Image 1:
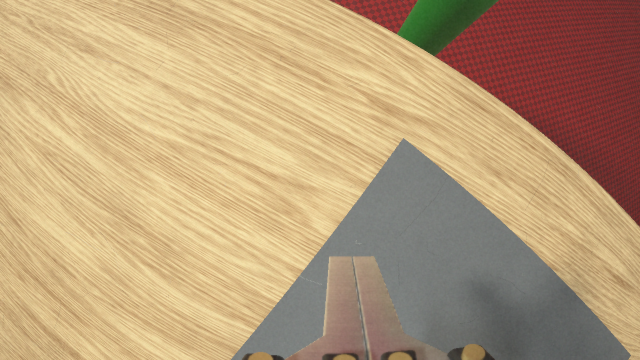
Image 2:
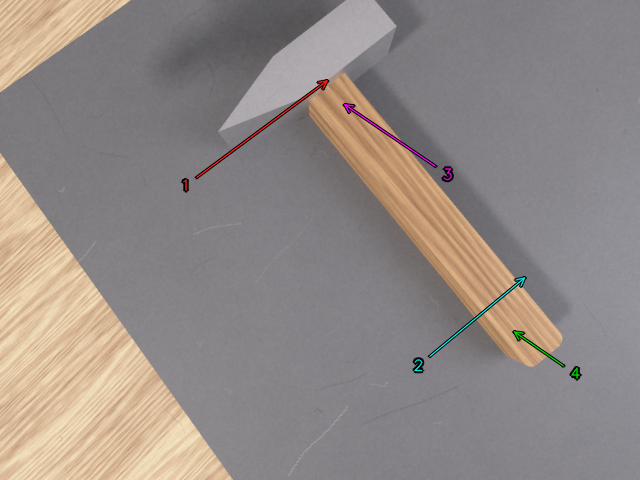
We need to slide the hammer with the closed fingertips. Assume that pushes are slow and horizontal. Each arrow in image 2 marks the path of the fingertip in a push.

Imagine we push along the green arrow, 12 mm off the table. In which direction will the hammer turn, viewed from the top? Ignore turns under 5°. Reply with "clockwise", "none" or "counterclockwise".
none
